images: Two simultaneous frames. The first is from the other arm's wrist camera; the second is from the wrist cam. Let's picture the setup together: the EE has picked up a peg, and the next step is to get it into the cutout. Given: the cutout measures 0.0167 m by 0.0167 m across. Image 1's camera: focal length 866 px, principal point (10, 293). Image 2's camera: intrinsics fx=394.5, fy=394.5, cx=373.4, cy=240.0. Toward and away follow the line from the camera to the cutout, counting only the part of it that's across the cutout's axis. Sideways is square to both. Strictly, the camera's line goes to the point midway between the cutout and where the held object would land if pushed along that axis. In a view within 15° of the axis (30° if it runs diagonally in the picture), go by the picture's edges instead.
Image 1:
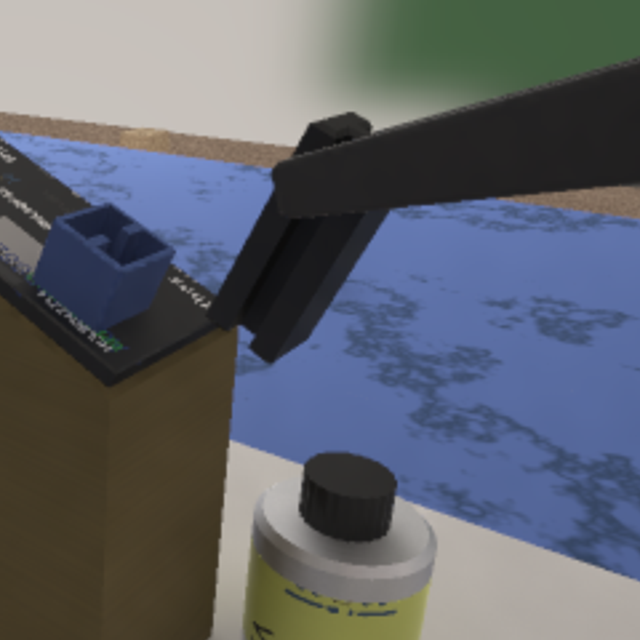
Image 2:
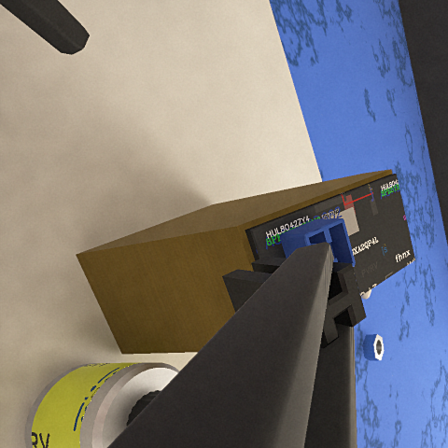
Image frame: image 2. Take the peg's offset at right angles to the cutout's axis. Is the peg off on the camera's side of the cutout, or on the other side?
the camera's side
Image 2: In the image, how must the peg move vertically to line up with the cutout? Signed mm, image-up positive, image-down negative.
+15.0 mm
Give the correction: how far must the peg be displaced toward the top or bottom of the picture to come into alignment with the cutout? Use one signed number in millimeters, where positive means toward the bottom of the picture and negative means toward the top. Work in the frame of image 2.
-15.0 mm
